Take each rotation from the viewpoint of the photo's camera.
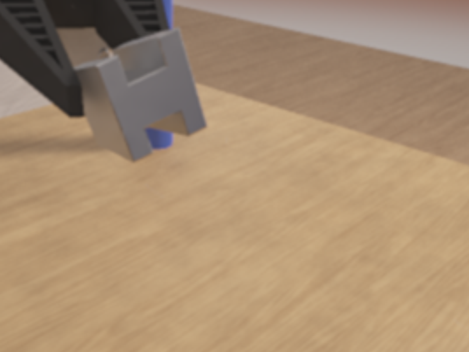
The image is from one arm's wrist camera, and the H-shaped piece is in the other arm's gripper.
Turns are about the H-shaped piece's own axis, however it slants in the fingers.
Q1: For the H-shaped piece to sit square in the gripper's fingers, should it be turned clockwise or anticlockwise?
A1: clockwise

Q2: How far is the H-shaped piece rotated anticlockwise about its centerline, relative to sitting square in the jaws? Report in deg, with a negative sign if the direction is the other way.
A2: 18
